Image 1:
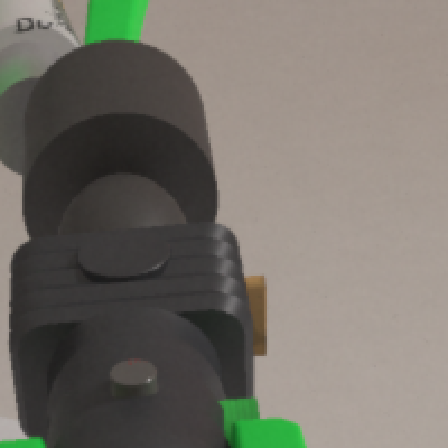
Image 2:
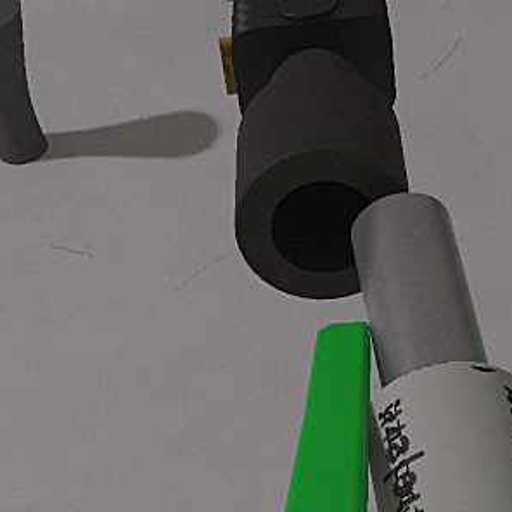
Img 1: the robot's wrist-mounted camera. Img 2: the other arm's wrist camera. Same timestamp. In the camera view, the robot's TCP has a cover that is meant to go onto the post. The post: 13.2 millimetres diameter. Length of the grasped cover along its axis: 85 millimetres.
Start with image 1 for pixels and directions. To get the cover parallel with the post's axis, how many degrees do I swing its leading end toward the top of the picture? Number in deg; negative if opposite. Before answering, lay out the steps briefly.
Leading end at [114, 126]
50 mm back along its center line: [129, 327]
If it were straight, that would be at [159, 224]
The difference has a component of 107.5 px toward the bottom of the picture
At about 9.22 px/mm, that's 107.5 / 9.22 = 11.7 mm
Its tail end leans asin(11.7 / 50) = 14° that way, so its leading end points toward the top of the picture
So: -14
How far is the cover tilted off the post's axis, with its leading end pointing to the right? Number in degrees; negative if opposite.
3
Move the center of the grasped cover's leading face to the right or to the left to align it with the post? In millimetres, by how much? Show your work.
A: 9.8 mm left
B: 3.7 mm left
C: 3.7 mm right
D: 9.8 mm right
Leading end at [114, 126], post at [38, 128]
Gap along the axis ≈ 2.9 mm
Pushed straight on, it lands at [112, 122]
Its miss has a component of 73.7 px to the right
Scale that way ≈ 7.54 px/mm
Offset = 73.7 / 7.54 = 9.8 mm
So: A
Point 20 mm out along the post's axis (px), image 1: [47, 161]
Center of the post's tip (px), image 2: [400, 229]
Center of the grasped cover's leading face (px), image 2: [324, 228]
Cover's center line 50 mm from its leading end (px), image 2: [313, 56]
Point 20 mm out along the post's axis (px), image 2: [376, 126]
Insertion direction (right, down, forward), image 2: [0.13, 0.82, -0.56]
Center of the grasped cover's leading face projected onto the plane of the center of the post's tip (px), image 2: [327, 244]
